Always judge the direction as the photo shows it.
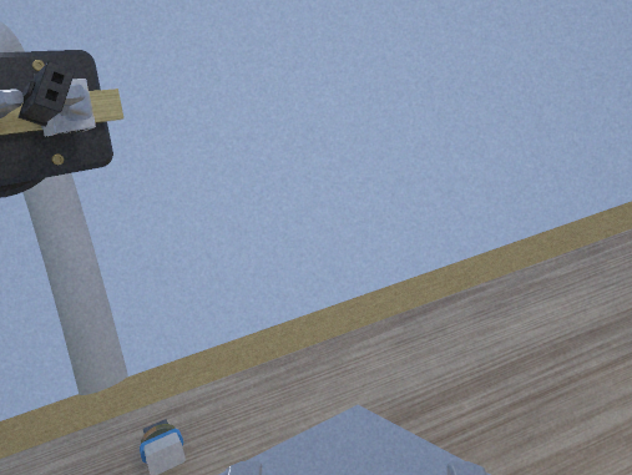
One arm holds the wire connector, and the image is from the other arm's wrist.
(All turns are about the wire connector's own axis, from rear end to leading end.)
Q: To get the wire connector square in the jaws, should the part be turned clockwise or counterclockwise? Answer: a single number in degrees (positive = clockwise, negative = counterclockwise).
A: -28.4
